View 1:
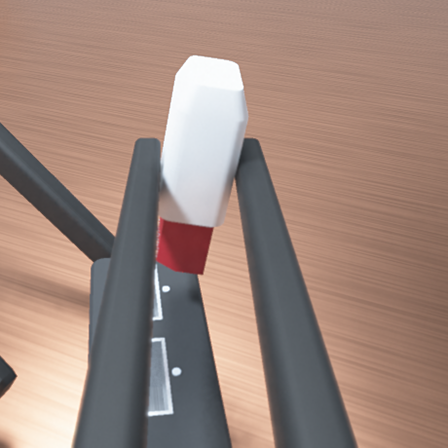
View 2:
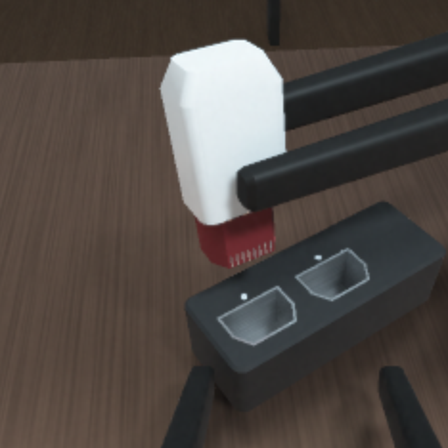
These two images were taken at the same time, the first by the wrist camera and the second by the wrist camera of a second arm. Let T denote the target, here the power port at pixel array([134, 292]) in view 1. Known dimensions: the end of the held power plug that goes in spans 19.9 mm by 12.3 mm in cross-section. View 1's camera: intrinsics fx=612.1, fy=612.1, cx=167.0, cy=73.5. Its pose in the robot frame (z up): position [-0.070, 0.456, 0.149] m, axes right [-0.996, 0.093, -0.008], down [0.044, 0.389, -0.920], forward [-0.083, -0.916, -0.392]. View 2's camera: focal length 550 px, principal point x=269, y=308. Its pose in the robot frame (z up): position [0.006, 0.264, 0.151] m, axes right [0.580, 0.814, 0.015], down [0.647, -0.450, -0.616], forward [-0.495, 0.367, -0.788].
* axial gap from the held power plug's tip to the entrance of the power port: 16.4 mm
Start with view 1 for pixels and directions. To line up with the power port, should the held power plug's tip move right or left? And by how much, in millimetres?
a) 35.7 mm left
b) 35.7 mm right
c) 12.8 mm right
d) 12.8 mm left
d
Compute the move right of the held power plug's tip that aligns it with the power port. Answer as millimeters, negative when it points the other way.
-12.8
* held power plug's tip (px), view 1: x=179, y=247
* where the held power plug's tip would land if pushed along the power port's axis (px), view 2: x=243, y=286
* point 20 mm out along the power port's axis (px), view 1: x=132, y=234
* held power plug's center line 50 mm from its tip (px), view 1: x=213, y=81
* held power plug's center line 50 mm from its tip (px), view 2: x=218, y=66
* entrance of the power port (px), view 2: x=261, y=317
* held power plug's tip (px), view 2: x=242, y=248
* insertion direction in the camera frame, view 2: [-0.02, 0.62, 0.79]
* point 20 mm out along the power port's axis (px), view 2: x=261, y=271
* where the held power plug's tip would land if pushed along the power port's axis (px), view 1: x=179, y=294
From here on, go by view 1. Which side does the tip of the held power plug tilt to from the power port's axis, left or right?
left
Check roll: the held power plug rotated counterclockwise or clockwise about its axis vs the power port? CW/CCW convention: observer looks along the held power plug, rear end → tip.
clockwise
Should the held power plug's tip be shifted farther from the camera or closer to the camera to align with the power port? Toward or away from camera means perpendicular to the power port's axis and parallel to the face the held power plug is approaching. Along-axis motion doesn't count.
farther
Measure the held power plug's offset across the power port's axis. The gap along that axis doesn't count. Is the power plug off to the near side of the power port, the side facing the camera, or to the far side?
near
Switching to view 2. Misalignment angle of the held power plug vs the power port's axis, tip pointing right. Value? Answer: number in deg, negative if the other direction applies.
4
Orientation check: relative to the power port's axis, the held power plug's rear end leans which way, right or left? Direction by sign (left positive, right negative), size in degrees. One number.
4
